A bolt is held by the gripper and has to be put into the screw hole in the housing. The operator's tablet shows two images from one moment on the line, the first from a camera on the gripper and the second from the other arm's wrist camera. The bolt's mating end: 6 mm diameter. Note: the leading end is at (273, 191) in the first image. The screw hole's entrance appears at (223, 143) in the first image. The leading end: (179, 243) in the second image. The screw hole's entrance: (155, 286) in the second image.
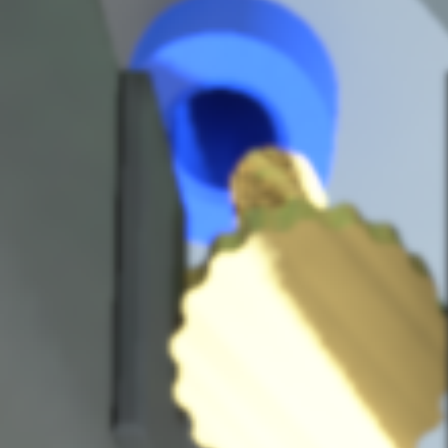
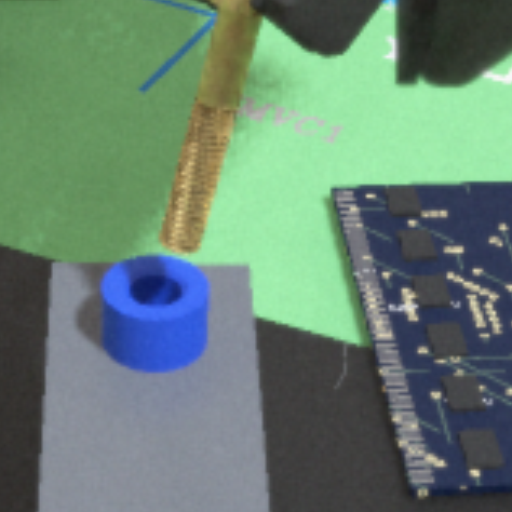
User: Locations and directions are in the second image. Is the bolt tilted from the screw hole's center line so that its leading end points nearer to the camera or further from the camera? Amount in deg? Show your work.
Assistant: If it were straight, the bolt would be seen about 54° from end-on
It's seen about 59° from end-on
Its back end leans 59 - 54 = 5° further from the camera, so its leading end points nearer to the camera
Final answer: 5° nearer
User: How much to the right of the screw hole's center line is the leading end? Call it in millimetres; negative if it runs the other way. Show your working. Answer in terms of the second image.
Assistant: Leading end at (179, 243), screw hole at (155, 286)
Gap along the axis ≈ 9.4 mm
Pushed straight in, it lands at (178, 297)
Its miss has a component of 22.9 px to the right
Scale that way ≈ 7.12 px/mm
Offset = 22.9 / 7.12 = 3.2 mm
Final answer: 3.2
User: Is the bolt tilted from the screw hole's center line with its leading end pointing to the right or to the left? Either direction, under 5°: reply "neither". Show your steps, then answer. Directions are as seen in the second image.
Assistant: Leading end at (179, 243)
30 mm back along its center line: (230, 51)
If it were straight, that would be at (184, 54)
The difference has a component of 46.4 px to the right
At about 7.8 px/mm, that's 46.4 / 7.8 = 5.9 mm
Its back end leans asin(5.9 / 30) = 11° that way, so its leading end points to the left
Final answer: Left
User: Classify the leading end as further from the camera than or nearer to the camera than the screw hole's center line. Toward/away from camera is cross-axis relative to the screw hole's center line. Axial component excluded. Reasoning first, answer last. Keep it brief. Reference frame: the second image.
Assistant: The second image: leading end at (179, 243), screw hole at (155, 286)
The first image: leading end at (273, 191), screw hole at (223, 143)
Let g be the gap along the axis, d the offset away from the second image's camera, and s the offset to the right in the second image
s ≈ 3.2 mm
In the second image it looks 6.0 mm out along the axis: 0.79 g + 0.61 d = 6.0
In the first image it looks 2.3 mm out along the axis: 0.36 g - 0.56 d - 0.75 s = 2.3
Solving: g = 9.4 mm, d = -2.3 mm
Final answer: Nearer
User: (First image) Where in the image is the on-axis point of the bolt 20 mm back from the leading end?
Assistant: (290, 257)
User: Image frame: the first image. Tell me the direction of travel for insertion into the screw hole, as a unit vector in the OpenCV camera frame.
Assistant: [0.00, -0.57, 0.82]
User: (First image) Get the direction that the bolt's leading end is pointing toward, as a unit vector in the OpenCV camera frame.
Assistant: [-0.11, -0.41, 0.90]
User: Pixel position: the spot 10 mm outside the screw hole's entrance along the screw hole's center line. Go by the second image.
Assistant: (156, 229)
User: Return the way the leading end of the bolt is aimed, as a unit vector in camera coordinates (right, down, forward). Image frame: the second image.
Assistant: [-0.25, 0.81, 0.53]
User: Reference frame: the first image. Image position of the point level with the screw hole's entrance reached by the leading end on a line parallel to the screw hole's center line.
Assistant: (281, 140)
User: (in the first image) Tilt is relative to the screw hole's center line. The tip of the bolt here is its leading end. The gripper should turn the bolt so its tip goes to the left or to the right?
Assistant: So the tip goes to the right.
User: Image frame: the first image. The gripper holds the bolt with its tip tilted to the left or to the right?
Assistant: The tip is tilted to the left.
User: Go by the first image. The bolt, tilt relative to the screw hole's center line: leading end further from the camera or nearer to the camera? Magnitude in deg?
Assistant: 11° further
